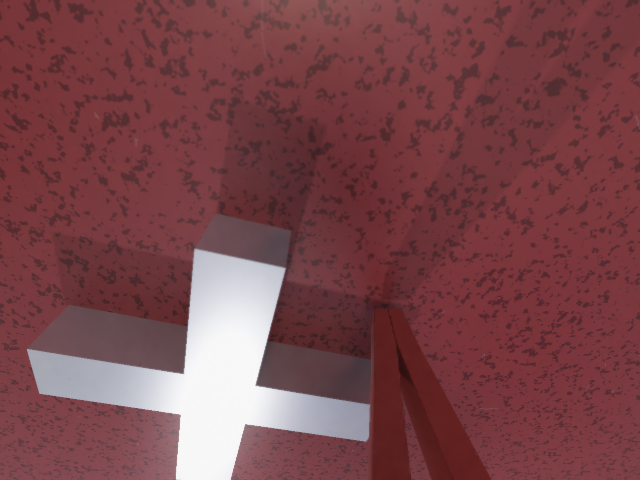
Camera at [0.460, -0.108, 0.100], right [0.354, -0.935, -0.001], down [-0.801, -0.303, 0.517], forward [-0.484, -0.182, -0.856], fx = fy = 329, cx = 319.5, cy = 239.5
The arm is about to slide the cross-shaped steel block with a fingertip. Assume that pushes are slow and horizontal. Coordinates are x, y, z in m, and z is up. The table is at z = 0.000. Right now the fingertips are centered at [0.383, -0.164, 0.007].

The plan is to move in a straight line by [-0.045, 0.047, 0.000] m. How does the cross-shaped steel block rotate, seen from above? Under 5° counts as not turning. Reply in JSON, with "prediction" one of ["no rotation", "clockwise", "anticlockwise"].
{"prediction": "no rotation"}

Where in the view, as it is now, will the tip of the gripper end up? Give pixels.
[239, 364]

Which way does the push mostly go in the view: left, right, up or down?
left

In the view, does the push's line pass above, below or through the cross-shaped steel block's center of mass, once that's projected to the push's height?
Through it

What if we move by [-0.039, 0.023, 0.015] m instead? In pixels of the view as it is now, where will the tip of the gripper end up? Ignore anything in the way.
[295, 401]
